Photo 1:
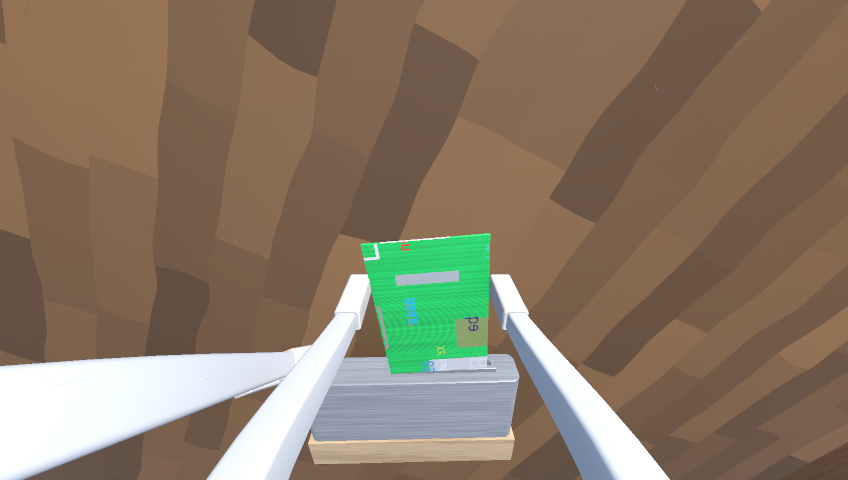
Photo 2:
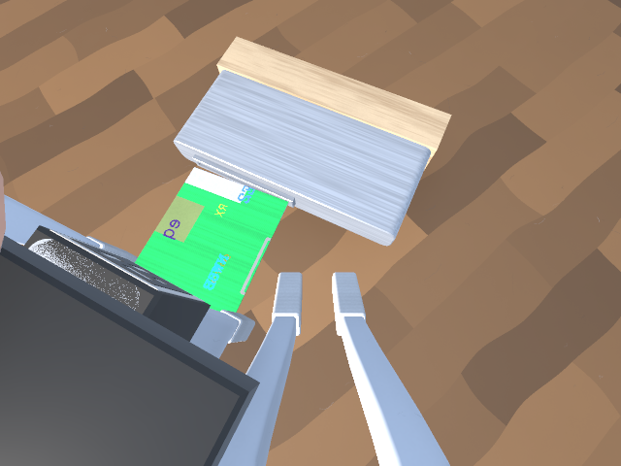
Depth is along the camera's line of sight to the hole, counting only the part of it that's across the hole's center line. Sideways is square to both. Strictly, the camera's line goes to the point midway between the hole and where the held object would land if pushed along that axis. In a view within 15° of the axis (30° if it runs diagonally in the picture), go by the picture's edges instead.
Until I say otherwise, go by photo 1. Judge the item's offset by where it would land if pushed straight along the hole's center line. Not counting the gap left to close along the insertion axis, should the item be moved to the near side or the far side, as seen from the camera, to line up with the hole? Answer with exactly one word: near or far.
far
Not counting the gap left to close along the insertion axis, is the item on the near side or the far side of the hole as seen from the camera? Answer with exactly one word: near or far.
near
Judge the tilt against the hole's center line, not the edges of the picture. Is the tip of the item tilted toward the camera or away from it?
away
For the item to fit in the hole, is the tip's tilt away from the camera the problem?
Yes
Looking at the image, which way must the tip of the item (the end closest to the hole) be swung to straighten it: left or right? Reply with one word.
left
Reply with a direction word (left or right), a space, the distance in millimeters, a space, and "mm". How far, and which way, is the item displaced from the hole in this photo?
left 2.4 mm
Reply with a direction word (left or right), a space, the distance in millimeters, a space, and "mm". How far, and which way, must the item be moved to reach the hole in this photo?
right 2.4 mm
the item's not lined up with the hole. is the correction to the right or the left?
to the right
